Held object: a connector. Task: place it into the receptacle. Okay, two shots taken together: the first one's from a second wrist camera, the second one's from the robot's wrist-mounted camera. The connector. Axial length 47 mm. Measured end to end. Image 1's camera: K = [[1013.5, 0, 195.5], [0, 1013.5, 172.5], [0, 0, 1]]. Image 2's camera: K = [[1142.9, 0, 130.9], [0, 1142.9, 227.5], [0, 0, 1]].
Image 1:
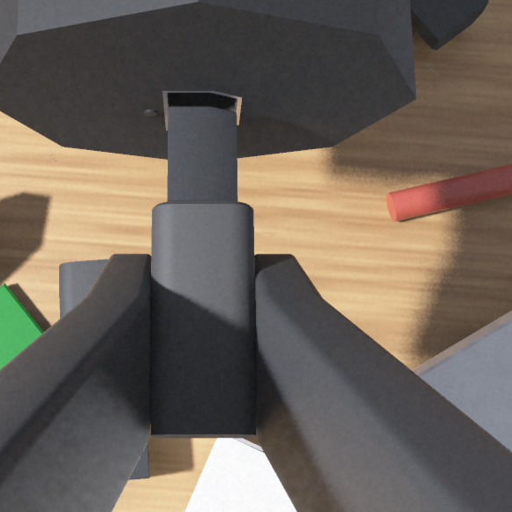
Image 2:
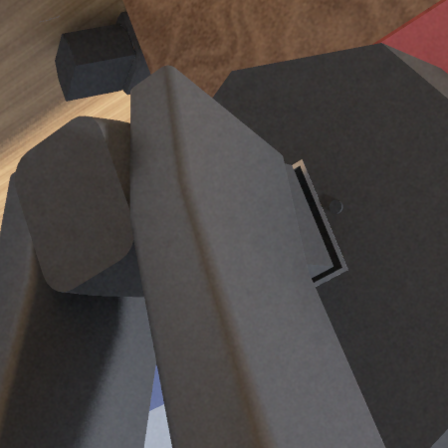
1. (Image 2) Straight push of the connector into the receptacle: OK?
Yes. It's lined up and straight, so push it straight in.
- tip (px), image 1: [202, 123]
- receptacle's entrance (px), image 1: [202, 111]
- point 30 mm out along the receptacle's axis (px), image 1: [202, 301]
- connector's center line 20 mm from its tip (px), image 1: [202, 249]
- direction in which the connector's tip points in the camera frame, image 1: [0.00, -0.96, 0.28]
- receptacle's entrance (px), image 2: [292, 231]
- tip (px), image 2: [285, 231]
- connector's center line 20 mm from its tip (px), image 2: [207, 221]
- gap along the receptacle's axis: 2.0 mm
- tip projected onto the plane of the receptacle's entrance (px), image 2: [292, 231]
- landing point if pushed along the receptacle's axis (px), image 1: [202, 111]

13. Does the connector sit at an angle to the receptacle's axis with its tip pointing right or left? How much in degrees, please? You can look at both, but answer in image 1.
0.0 deg
